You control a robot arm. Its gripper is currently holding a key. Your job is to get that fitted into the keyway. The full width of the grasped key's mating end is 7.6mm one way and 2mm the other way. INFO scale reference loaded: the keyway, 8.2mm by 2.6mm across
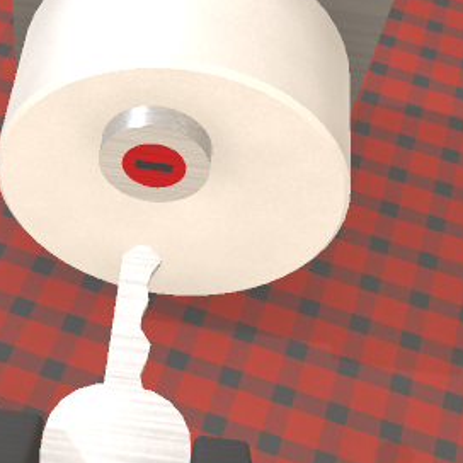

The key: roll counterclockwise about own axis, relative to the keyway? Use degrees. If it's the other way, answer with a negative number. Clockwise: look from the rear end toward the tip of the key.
0
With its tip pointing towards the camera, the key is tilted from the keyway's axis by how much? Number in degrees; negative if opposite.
0
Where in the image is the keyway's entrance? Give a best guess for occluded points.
(154, 166)
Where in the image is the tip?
(143, 248)
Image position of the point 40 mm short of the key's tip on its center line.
(119, 429)
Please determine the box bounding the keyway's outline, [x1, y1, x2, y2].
[134, 159, 173, 172]
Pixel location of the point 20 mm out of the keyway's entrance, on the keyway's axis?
(143, 241)
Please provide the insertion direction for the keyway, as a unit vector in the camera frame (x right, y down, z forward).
[0.09, -0.85, 0.53]
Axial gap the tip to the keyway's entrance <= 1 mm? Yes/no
no
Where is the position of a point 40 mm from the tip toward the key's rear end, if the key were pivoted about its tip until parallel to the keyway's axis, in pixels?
(118, 429)
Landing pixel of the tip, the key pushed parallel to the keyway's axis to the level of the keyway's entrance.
(154, 168)
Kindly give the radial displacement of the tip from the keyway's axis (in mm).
0.8 mm
